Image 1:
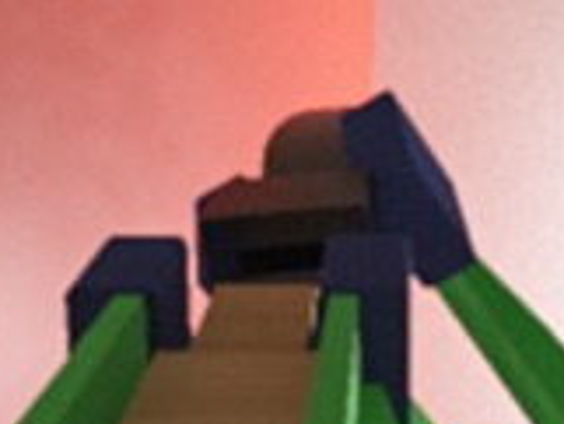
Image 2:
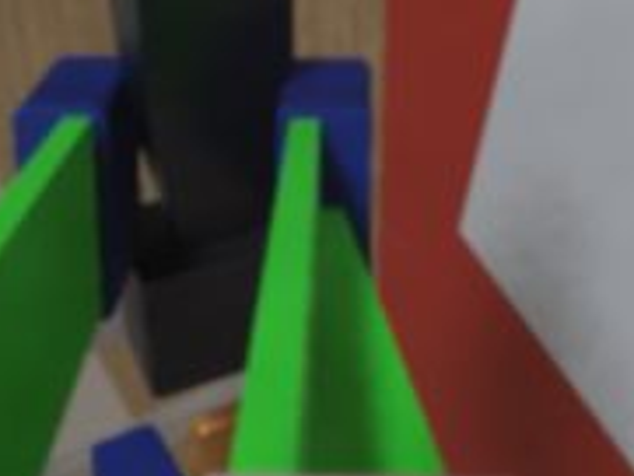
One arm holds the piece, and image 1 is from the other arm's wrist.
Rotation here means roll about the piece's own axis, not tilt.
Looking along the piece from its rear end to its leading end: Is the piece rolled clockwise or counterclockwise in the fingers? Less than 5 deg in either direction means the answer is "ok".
counterclockwise

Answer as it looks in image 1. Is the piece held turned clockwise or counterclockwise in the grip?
clockwise

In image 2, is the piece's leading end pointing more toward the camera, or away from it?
away
